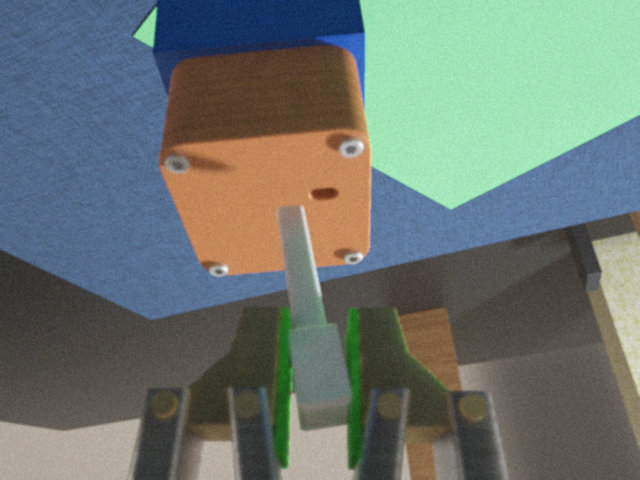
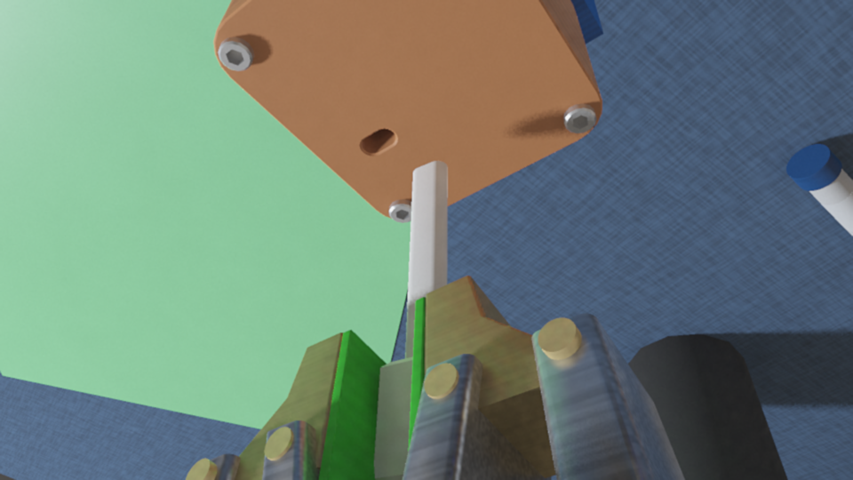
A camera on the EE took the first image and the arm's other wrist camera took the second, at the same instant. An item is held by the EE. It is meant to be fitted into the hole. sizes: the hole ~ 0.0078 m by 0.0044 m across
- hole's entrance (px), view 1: [323, 194]
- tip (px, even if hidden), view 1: [289, 209]
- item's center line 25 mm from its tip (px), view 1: [302, 282]
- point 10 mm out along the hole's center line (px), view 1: [326, 222]
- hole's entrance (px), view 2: [378, 142]
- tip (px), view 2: [430, 168]
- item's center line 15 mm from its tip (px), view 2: [428, 233]
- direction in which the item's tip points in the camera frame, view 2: [0.02, -0.83, 0.56]
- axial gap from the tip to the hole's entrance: 9 mm
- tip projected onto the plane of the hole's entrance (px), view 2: [431, 139]
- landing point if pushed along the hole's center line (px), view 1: [288, 183]
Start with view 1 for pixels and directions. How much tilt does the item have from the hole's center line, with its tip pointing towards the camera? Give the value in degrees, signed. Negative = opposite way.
-7
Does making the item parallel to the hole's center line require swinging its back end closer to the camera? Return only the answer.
no
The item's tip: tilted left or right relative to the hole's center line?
left
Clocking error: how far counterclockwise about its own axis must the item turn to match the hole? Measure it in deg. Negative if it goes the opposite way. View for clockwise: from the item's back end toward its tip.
3
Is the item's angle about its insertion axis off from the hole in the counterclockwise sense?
No.
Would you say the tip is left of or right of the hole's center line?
left
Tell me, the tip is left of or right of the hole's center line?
left
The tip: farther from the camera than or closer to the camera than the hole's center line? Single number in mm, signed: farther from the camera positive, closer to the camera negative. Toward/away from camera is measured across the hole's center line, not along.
-5
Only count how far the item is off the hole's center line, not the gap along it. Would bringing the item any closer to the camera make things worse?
Yes
